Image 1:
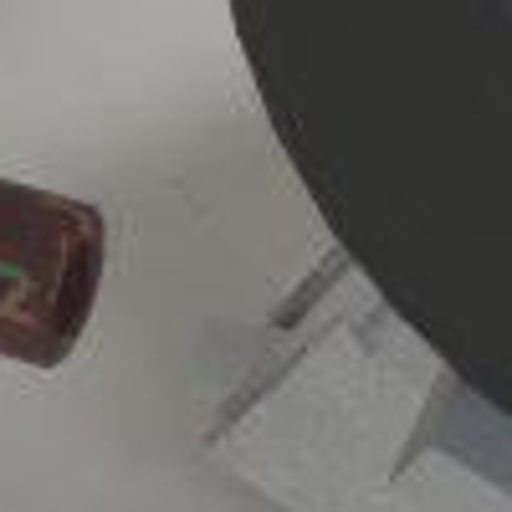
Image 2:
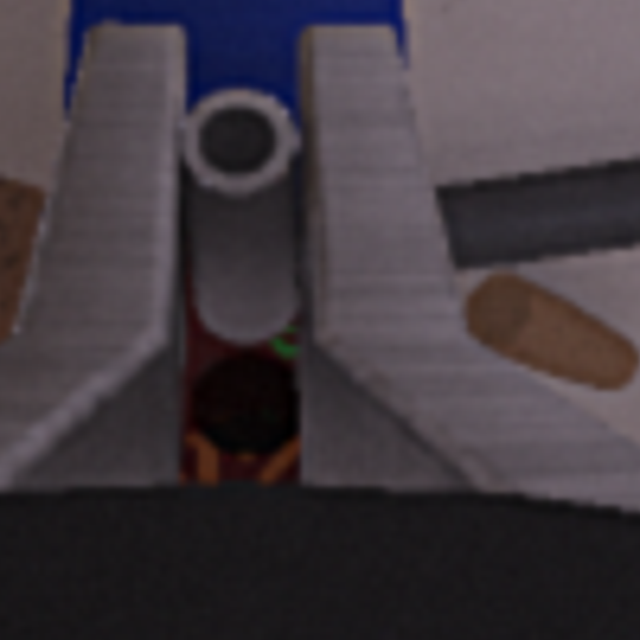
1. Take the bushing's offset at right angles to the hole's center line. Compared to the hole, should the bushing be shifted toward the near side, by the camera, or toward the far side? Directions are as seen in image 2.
Toward the near side, 3.5 mm.
